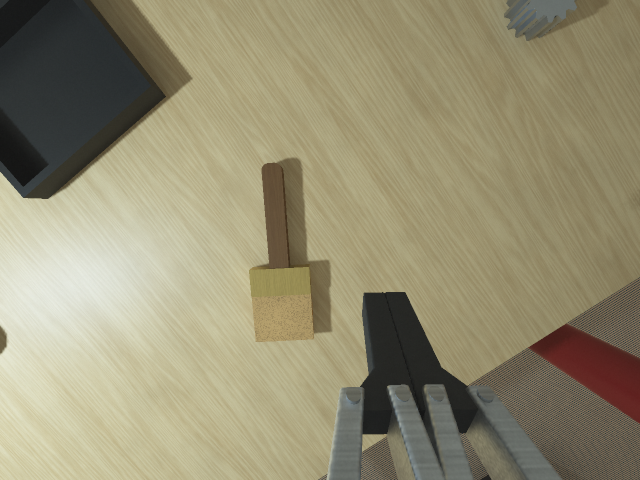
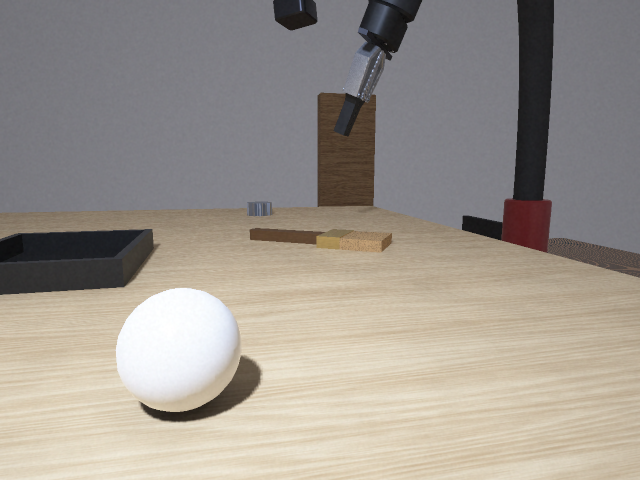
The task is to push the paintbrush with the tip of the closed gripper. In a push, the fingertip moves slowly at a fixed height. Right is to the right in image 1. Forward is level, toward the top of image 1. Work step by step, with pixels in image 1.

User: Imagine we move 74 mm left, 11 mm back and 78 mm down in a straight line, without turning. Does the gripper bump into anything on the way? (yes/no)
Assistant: Path of the gripper's tip: (383, 303) to (266, 281)
Height above the table: 127 mm to 50 mm
Nothing is in the way.
Answer: no
